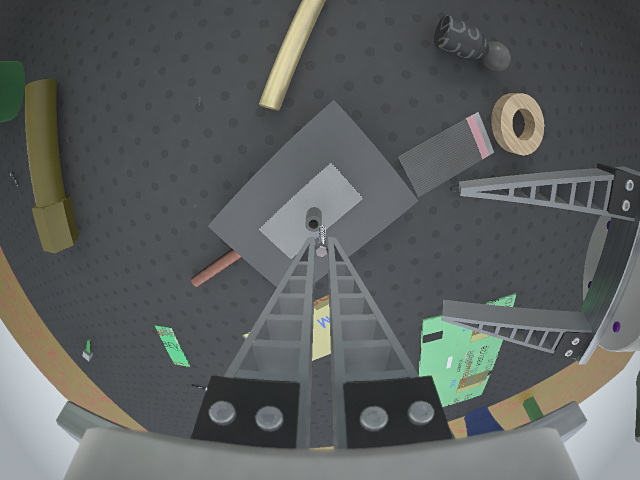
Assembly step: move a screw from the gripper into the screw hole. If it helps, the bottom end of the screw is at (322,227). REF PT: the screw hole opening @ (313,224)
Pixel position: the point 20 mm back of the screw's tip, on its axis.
(321,251)
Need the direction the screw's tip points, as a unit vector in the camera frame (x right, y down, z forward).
[0.02, -0.49, 0.87]
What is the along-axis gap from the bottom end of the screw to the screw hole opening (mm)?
4.2 mm
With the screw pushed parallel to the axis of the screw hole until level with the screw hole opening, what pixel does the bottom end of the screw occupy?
(322,224)
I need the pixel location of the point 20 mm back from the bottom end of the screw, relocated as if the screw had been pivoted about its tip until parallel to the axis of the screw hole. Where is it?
(322,248)
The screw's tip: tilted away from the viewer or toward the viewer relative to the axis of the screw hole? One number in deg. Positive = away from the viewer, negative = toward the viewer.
-5
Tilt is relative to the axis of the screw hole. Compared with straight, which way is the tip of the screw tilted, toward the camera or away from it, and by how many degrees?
Toward the camera, 5°
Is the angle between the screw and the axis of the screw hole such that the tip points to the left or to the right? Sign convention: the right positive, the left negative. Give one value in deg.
+1
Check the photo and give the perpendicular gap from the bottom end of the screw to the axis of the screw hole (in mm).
4.1 mm
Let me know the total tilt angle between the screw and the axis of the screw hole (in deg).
5°
